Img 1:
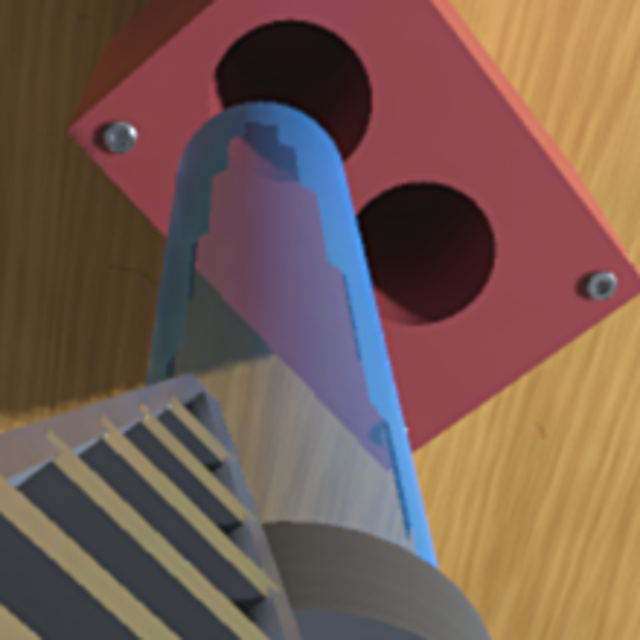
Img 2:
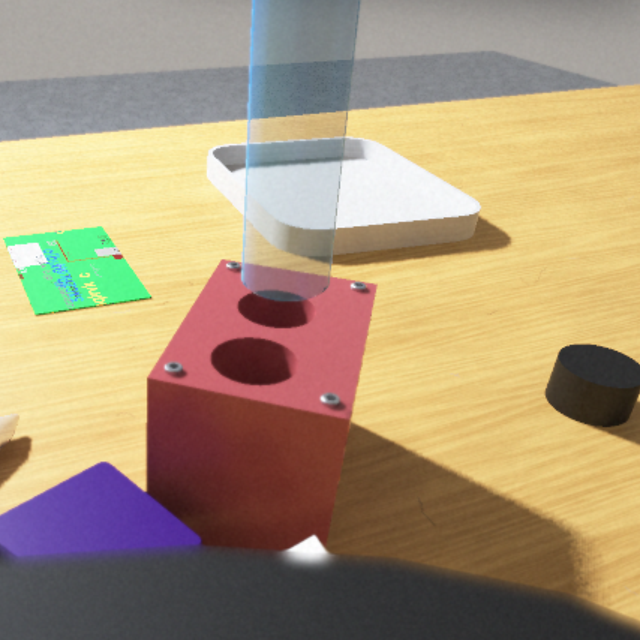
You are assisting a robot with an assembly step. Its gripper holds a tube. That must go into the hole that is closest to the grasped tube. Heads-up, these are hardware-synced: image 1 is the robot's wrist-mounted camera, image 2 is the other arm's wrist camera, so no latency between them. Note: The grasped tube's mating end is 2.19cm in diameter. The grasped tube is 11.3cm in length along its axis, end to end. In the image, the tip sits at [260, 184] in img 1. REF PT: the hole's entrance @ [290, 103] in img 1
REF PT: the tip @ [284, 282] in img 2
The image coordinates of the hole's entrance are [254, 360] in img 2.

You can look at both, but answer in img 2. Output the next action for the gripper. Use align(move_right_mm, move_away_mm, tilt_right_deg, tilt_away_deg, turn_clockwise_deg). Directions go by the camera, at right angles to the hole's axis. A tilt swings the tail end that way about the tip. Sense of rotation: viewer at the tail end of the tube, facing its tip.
align(-5.7, 0.6, 2, 0, 0)
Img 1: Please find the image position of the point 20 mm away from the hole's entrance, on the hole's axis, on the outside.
[292, 145]
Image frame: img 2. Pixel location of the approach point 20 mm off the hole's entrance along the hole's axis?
[260, 294]
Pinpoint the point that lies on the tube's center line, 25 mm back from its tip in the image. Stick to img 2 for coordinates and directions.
[292, 186]
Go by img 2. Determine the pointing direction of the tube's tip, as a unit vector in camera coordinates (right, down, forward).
[0.01, 0.85, 0.53]
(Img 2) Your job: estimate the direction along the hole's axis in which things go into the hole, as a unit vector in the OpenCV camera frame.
[-0.03, 0.85, 0.53]
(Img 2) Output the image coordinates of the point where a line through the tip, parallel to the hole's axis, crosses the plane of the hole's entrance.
[275, 363]
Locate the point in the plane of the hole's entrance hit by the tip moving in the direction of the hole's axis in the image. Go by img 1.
[262, 129]
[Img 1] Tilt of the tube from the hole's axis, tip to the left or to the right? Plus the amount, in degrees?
1 degree left
